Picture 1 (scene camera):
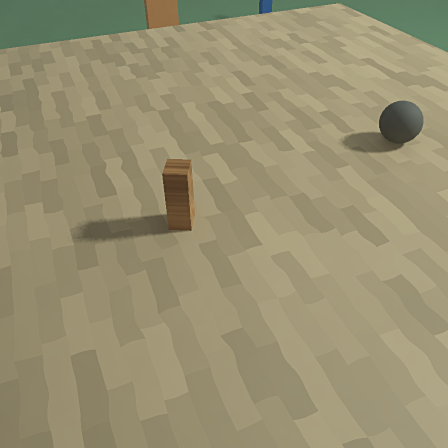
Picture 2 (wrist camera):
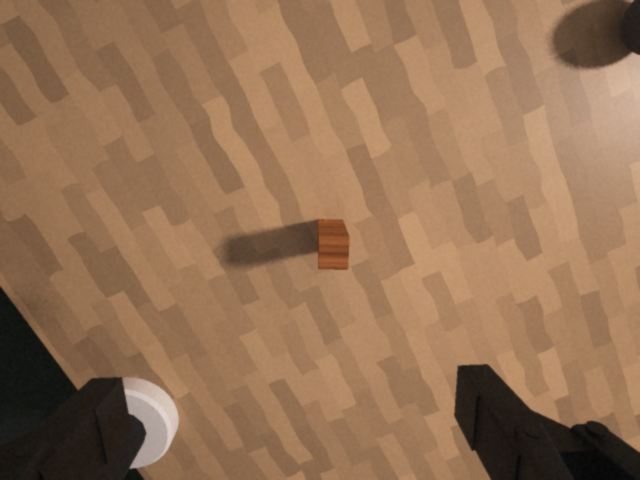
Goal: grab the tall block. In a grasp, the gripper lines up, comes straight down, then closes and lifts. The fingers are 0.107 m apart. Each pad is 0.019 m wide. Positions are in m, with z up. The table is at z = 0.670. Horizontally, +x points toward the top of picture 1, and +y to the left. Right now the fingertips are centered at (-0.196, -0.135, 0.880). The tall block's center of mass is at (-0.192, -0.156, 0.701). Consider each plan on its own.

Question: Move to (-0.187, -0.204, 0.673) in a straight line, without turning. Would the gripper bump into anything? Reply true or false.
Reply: true

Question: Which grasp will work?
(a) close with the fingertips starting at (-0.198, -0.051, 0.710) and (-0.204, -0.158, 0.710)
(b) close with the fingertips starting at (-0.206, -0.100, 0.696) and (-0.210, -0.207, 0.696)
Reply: (b)

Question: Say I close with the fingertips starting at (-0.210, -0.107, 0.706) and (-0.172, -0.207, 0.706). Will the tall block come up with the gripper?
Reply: Yes.

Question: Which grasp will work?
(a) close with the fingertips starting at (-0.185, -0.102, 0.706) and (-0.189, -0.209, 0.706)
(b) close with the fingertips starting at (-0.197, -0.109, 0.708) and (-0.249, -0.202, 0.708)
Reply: (a)

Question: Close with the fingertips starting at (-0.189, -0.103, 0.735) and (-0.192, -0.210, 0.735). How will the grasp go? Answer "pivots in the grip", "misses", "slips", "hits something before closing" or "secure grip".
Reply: misses

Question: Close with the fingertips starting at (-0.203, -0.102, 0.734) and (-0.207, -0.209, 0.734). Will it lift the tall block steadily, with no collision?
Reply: No.

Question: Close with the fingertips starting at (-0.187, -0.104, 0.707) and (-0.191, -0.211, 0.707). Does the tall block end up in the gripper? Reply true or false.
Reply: true

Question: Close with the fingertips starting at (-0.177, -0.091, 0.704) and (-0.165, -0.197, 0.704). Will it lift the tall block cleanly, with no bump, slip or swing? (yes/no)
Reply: no
